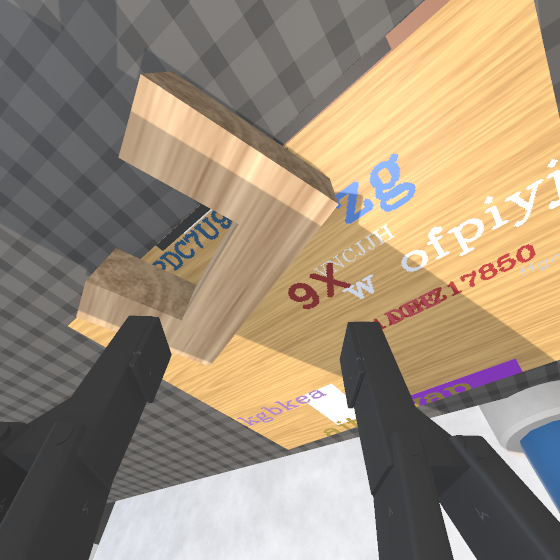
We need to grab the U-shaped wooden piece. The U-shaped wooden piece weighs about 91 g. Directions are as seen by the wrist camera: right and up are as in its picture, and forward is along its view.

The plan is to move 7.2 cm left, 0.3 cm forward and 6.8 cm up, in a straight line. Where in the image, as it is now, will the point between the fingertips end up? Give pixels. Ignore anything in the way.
(69, 160)

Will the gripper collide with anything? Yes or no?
Yes
